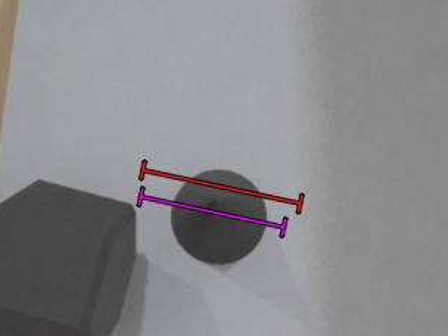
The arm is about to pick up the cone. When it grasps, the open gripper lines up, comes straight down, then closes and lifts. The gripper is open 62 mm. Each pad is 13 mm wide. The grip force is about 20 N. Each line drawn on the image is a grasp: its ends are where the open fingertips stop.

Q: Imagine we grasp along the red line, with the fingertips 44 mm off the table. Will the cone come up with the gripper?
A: No
